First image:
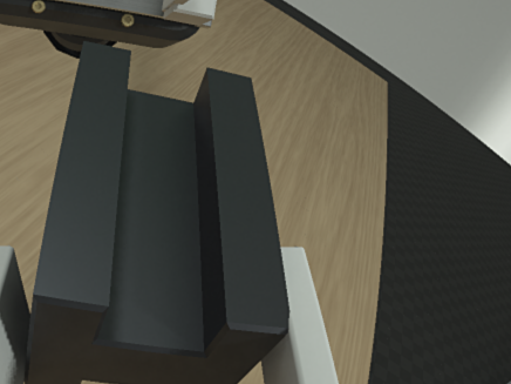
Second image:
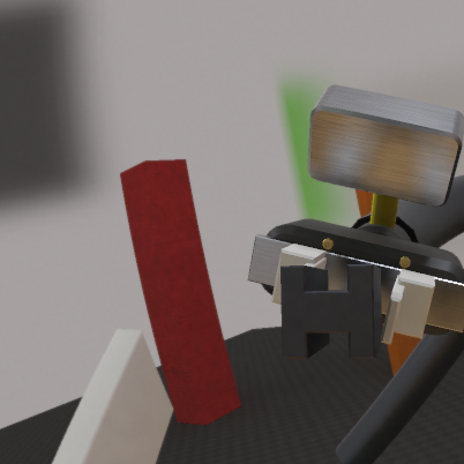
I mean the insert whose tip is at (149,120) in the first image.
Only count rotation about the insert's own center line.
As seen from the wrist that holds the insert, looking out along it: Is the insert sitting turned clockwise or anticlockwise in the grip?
Clockwise
